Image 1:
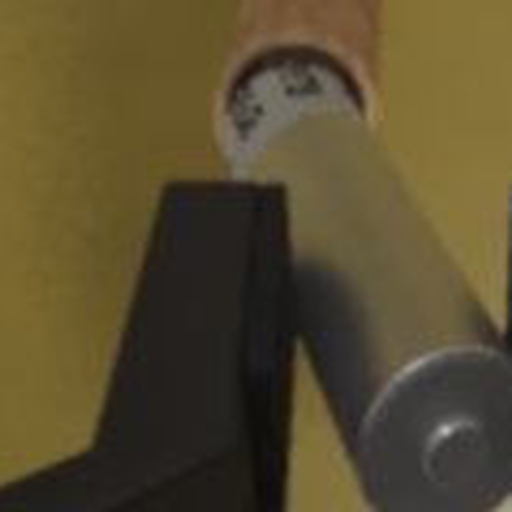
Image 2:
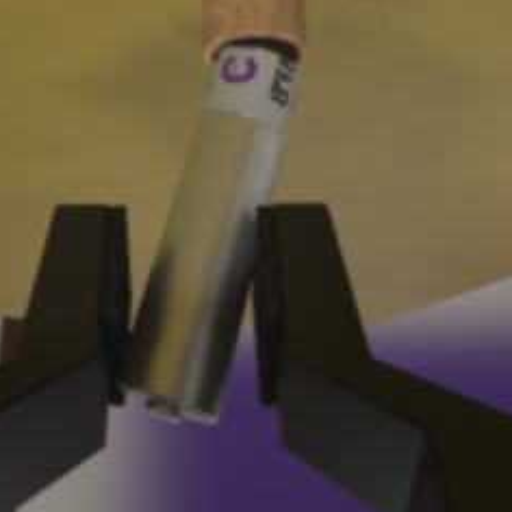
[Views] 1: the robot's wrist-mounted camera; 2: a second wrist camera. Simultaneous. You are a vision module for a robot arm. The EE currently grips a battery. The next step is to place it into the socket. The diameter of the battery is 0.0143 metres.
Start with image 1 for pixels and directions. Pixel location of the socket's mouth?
x=295, y=112

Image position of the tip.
x=288, y=127

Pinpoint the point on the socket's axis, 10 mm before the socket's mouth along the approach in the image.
x=288, y=157

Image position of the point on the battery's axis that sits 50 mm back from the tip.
x=452, y=445

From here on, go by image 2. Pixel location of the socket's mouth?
x=255, y=55

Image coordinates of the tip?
x=260, y=66

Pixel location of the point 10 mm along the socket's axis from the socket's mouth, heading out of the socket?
x=259, y=113

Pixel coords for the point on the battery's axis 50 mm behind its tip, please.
x=164, y=405

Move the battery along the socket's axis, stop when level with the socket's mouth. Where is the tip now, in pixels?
x=259, y=54

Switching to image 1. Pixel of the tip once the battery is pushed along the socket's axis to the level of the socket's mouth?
x=290, y=118

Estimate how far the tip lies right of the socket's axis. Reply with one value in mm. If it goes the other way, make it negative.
0

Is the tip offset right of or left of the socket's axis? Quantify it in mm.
0 mm

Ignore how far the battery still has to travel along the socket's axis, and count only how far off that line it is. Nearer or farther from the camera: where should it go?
nearer

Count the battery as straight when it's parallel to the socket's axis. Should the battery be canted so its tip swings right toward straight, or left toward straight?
Right

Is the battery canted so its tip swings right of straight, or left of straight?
Left
